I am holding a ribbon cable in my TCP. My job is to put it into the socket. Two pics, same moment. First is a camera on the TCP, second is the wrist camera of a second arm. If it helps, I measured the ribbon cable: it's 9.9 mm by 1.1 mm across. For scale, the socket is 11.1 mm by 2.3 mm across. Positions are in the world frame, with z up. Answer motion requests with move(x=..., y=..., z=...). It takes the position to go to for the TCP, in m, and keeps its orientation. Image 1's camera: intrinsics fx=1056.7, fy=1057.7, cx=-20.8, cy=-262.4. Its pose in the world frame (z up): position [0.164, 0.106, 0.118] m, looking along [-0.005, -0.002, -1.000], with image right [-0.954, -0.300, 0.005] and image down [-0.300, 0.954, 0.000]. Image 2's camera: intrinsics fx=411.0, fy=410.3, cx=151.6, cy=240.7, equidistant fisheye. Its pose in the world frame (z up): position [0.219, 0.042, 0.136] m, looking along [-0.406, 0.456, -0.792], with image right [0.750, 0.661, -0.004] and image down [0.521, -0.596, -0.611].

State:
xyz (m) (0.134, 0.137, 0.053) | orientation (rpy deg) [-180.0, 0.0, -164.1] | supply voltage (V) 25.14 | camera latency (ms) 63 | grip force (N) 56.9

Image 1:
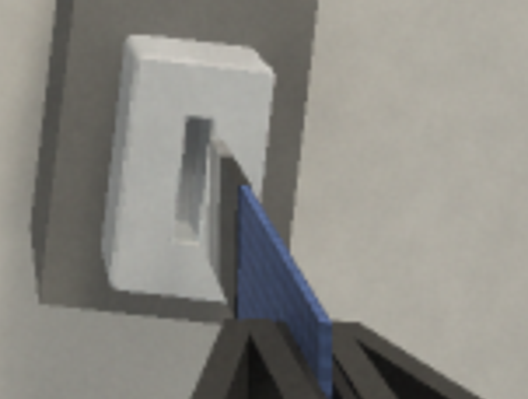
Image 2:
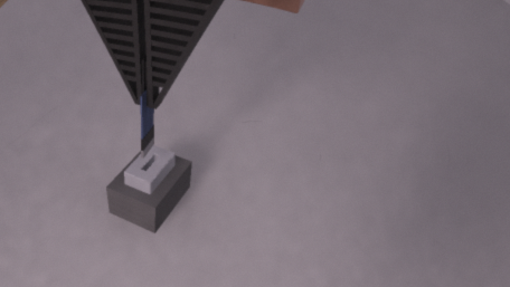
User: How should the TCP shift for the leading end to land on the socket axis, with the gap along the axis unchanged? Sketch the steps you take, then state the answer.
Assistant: Now at (0.134, 0.137, 0.053)
Move by (0.000, 0.001, 0.000)
x: 0.134 + 0.000 = 0.134
y: 0.137 + 0.001 = 0.138
z: 0.053 + 0.000 = 0.053
So: move(x=0.134, y=0.138, z=0.053)

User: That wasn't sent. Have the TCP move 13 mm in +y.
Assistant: move(x=0.134, y=0.150, z=0.053)

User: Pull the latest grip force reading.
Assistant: 56.9 N
